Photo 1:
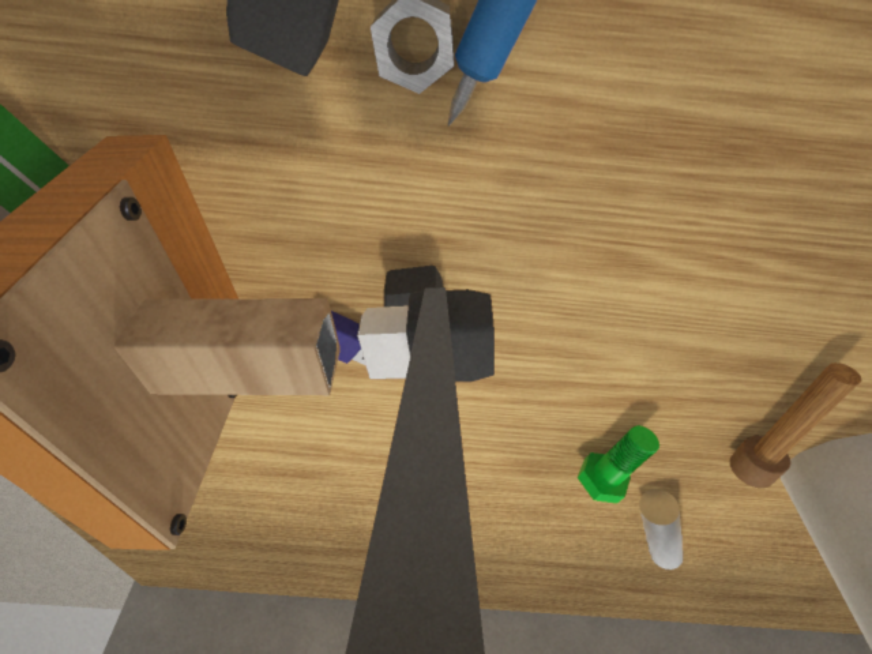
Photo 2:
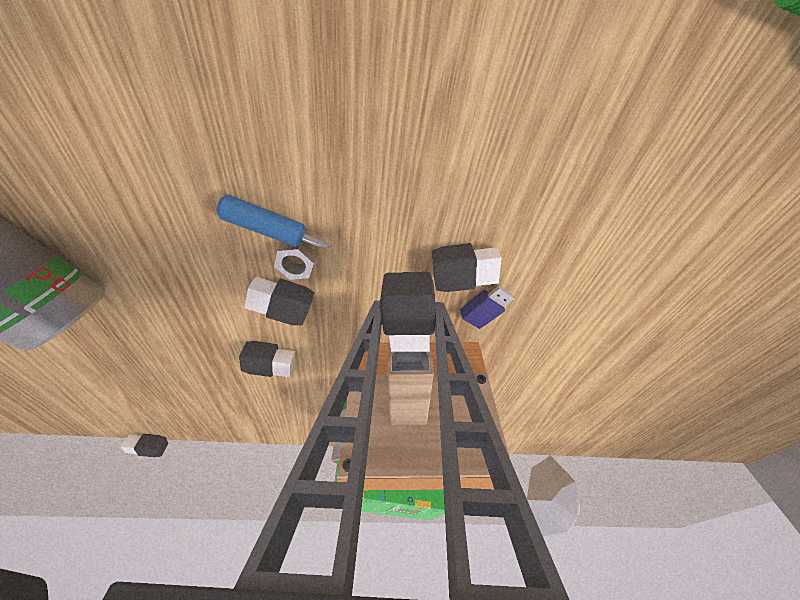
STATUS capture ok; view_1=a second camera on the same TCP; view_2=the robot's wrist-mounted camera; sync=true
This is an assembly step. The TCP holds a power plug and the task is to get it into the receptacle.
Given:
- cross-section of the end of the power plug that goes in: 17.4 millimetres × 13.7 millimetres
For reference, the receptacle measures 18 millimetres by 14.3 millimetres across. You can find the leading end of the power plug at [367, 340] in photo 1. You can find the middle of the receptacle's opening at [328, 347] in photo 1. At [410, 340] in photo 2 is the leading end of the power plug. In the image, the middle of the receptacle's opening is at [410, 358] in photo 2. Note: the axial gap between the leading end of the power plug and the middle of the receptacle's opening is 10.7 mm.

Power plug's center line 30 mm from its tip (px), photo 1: [474, 335]
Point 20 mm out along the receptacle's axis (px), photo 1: [399, 347]
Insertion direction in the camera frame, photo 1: [-1.00, 0.00, 0.06]
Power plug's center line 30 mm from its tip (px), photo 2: [407, 292]
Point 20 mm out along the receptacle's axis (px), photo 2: [411, 331]
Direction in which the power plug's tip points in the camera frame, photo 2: [0.06, 0.74, 0.67]
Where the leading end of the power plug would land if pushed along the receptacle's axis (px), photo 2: [409, 354]
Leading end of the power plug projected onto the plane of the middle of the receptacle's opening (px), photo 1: [330, 340]
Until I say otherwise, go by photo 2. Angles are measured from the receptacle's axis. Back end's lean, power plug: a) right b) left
b
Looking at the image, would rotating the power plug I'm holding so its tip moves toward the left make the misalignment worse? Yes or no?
No
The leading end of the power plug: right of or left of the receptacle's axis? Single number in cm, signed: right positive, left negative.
0.0
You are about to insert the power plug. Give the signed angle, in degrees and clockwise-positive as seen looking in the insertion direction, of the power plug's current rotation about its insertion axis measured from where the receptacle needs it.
+3°
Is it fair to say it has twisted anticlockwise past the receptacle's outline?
No
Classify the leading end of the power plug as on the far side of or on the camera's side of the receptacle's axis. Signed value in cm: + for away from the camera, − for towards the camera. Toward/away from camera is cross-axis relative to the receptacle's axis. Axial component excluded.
0.3
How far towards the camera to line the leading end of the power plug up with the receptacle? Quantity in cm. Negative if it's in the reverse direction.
0.3
